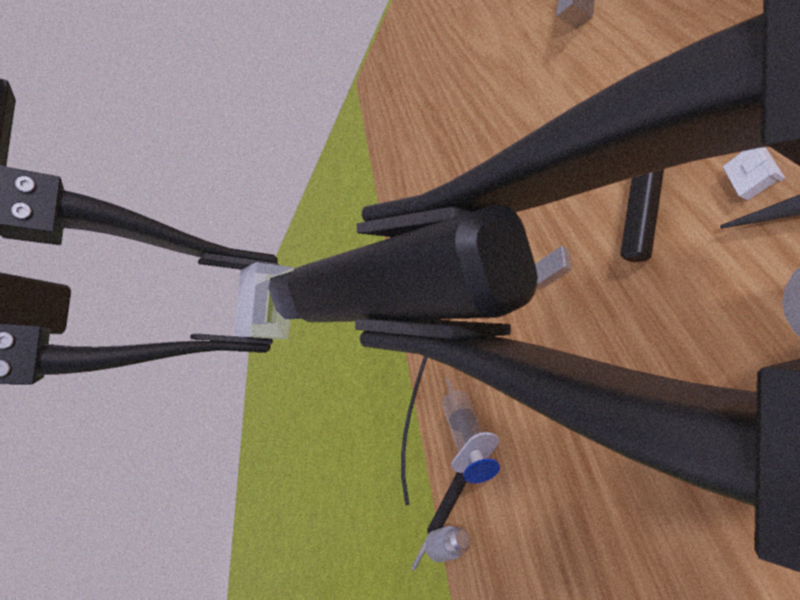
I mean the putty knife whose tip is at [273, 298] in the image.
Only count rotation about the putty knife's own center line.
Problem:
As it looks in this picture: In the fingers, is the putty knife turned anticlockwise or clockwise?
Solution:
anticlockwise

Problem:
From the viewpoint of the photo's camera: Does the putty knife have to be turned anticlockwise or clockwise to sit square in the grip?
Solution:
clockwise

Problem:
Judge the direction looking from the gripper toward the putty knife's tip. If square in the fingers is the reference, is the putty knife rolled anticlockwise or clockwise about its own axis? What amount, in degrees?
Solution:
20 degrees anticlockwise
